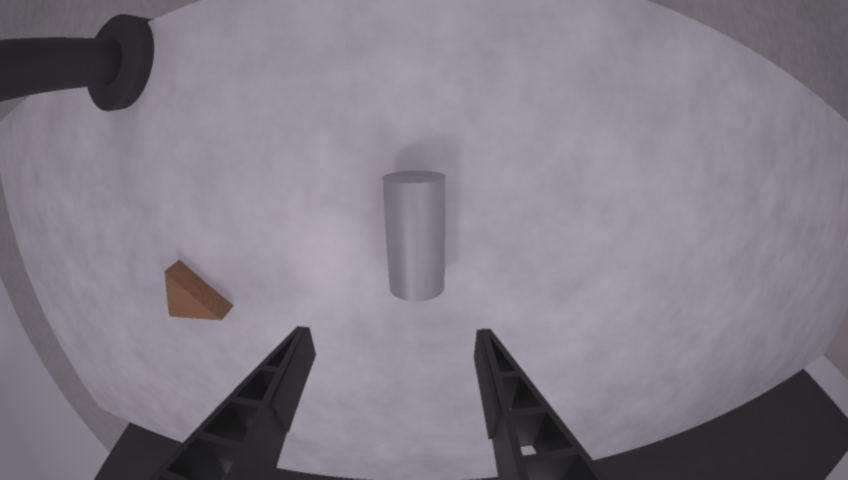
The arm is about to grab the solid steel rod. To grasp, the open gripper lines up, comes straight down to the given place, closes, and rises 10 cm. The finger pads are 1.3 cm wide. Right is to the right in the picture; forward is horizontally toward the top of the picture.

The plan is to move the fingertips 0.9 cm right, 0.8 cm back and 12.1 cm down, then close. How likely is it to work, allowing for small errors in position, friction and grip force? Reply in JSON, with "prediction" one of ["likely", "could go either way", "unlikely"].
{"prediction": "could go either way"}

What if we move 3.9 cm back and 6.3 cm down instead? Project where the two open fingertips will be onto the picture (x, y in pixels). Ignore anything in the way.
(354, 322) and (454, 322)

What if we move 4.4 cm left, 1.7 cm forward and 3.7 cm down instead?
(241, 252) and (359, 253)

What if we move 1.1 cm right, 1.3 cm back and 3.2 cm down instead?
(360, 318) and (486, 318)

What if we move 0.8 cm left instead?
(293, 339) and (452, 344)

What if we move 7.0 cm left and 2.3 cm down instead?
(194, 297) and (298, 305)

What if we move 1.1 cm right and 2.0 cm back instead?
(350, 381) and (498, 380)

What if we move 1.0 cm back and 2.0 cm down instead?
(330, 330) and (467, 331)

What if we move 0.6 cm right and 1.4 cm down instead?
(338, 319) and (485, 319)
